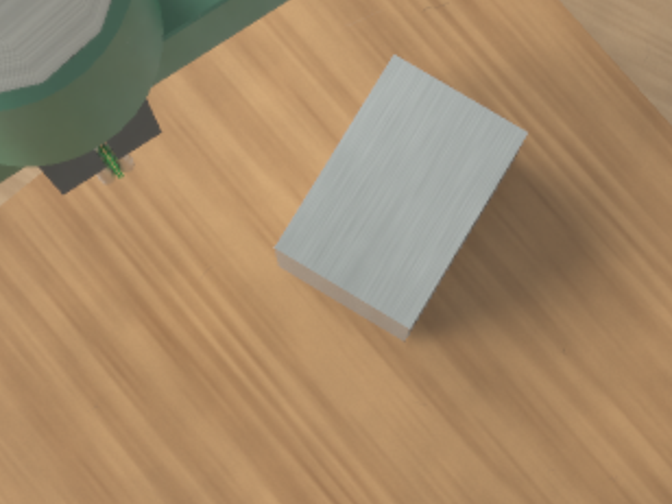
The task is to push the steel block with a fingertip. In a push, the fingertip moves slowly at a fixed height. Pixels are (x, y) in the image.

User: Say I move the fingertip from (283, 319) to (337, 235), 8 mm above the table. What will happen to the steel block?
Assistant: It slides, and turns clockwise by about 15° (seen from above).
